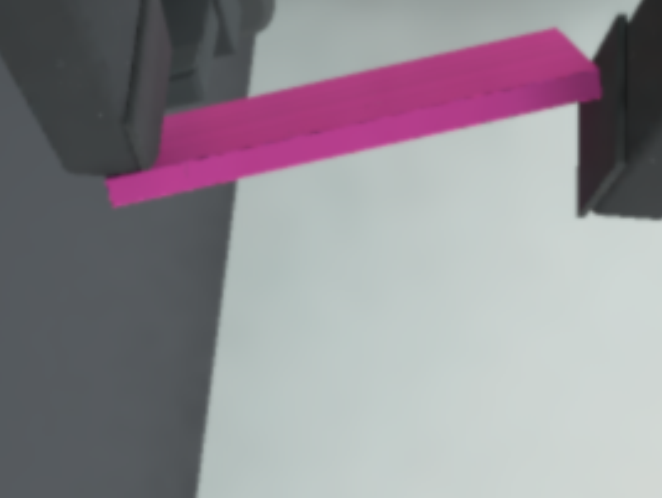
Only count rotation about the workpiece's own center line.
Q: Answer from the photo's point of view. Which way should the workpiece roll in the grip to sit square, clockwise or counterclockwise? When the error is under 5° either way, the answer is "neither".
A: clockwise
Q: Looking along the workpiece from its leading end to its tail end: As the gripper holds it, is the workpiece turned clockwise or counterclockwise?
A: clockwise
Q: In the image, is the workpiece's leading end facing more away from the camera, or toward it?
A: away
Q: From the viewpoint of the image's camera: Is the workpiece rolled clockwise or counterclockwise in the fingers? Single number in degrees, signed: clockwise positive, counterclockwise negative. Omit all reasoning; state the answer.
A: -17.8
